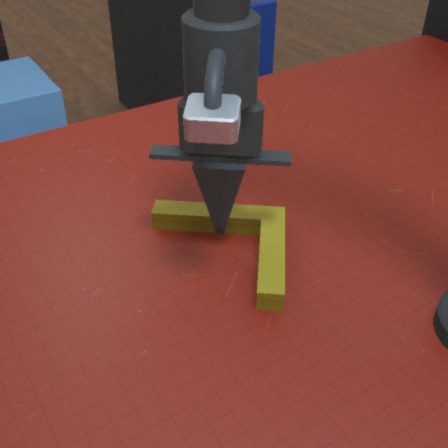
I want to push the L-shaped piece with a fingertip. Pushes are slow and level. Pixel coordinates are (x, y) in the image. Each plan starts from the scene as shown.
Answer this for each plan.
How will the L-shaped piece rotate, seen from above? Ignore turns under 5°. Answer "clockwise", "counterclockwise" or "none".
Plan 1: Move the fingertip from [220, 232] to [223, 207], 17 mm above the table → clockwise
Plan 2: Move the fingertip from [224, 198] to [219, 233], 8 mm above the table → counterclockwise
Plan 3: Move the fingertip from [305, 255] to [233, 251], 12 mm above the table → clockwise
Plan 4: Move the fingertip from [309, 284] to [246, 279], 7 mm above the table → clockwise
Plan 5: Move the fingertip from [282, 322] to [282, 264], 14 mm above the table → counterclockwise
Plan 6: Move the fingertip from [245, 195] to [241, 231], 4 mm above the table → none
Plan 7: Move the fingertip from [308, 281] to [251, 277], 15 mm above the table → clockwise
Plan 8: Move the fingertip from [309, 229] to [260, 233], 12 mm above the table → none
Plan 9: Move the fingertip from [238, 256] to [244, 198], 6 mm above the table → none
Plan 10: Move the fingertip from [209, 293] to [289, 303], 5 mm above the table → counterclockwise
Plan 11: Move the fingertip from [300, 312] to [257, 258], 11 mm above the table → clockwise
